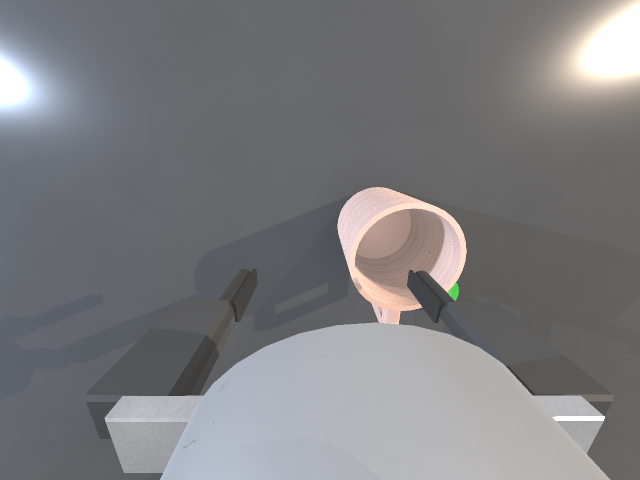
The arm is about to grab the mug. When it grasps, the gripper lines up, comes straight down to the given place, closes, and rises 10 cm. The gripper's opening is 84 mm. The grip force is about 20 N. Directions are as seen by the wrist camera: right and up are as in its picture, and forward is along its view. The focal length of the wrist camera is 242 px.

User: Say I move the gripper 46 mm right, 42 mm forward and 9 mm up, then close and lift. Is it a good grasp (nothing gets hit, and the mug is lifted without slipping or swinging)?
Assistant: Yes
